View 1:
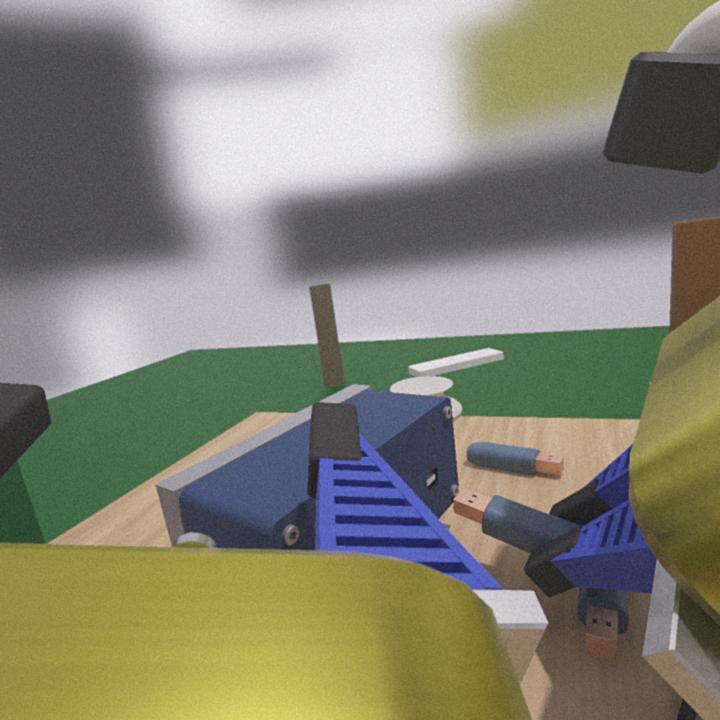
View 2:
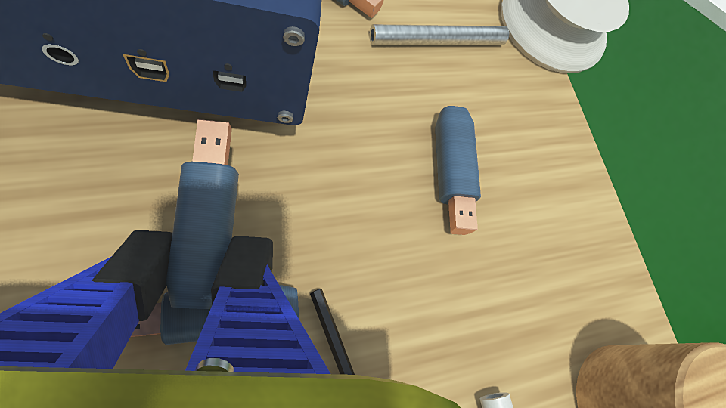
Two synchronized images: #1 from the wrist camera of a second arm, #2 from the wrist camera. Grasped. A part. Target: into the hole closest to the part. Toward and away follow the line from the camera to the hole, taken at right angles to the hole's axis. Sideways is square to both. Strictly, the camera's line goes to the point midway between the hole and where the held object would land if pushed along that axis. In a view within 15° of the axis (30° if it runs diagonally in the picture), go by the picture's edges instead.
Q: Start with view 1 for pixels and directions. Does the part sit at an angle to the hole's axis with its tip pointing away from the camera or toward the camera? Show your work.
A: If it were straight, the part would be seen about 67° from end-on
It's seen about 73° from end-on
Its tail end leans 73 - 67 = 6° away from the camera, so its tip points toward the camera
Answer: toward
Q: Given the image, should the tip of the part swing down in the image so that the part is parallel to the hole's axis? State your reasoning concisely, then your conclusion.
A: Tip at (457, 500)
30 mm back along its center line: (540, 533)
If it were straight, that would be at (540, 520)
The difference has a component of 13.2 px down in the image
At about 3.1 px/mm, that's 13.2 / 3.1 = 4.3 mm
Its tail end leans asin(4.3 / 30) = 8° that way, so its tip points up in the image
Answer: yes
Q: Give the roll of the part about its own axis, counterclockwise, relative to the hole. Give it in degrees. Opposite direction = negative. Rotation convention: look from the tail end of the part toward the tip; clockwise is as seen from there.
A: 6
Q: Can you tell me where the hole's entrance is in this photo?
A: (432, 480)
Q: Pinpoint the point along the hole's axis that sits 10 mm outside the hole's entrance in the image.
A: (456, 485)
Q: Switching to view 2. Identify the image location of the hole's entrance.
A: (230, 81)
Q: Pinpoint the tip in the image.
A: (216, 125)
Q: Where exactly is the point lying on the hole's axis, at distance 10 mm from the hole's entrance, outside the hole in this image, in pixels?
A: (224, 113)
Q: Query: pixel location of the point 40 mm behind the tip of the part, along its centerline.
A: (198, 273)
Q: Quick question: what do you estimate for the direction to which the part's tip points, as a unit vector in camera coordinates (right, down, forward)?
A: [0.06, -0.98, 0.17]
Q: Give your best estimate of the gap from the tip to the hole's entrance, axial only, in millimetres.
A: 11.1 mm
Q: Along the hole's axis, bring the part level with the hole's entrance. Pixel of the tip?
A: (222, 91)
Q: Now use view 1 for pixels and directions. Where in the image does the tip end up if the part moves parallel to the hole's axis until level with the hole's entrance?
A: (431, 494)
